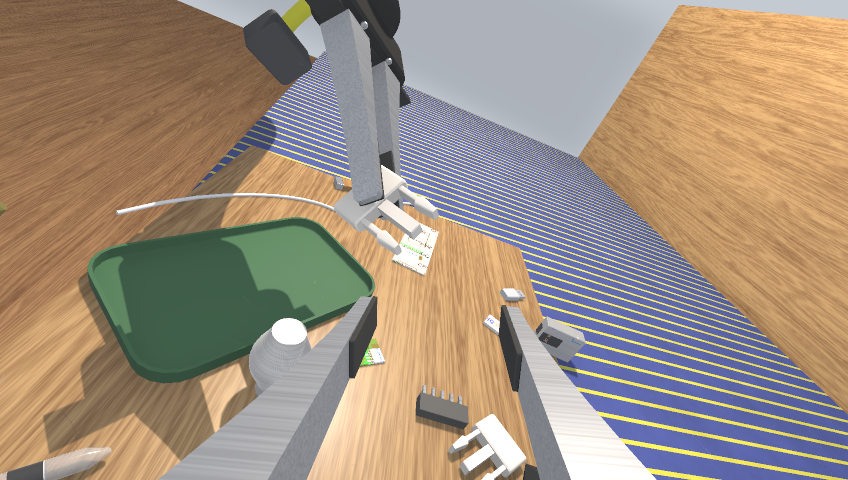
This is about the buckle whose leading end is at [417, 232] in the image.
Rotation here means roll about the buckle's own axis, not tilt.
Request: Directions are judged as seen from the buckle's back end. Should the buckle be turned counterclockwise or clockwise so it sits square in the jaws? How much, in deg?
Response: Clockwise, 18°
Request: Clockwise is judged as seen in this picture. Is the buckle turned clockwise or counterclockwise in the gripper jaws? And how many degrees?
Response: Clockwise, 18°
